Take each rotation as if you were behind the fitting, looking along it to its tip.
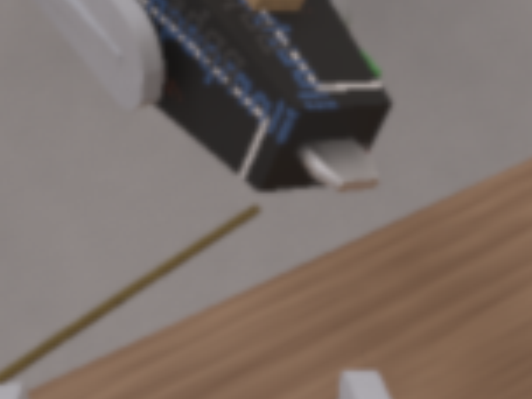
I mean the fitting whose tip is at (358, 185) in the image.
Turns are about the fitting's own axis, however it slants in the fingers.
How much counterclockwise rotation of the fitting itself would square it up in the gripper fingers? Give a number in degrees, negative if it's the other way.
-16

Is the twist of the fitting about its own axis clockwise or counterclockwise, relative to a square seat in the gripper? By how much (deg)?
counterclockwise, 16°
